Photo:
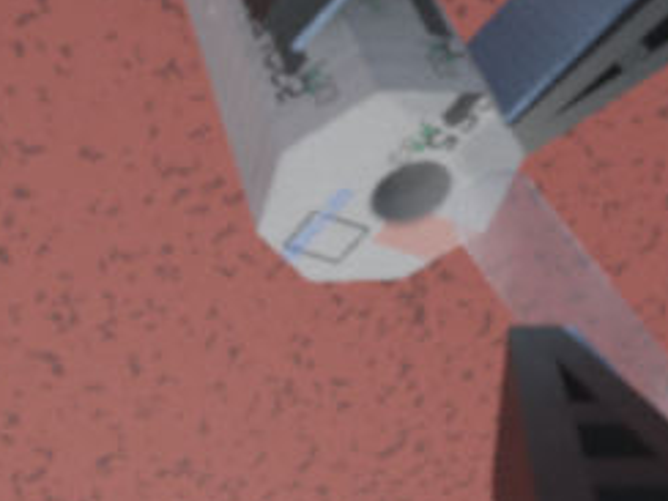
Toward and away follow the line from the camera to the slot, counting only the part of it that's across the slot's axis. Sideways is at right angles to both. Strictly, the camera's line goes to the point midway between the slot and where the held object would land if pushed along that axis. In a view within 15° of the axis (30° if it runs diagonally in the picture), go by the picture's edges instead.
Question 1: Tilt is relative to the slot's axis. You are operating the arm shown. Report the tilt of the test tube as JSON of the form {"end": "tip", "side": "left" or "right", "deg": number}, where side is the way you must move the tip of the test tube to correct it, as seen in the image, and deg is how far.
{"end": "tip", "side": "right", "deg": 8}
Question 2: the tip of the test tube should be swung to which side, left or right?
right
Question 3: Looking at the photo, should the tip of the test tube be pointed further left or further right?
It should be pointed further right.
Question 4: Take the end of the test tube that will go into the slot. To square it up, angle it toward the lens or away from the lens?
Away from the lens
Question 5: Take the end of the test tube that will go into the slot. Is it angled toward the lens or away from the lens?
Toward the lens
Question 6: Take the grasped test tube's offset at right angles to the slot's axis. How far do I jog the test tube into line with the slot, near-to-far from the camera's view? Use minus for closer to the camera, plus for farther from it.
+4.5 mm
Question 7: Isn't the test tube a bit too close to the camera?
Yes
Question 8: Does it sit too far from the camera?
No.
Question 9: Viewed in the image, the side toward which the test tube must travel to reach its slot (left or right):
Left
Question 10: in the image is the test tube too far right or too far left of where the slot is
too far right
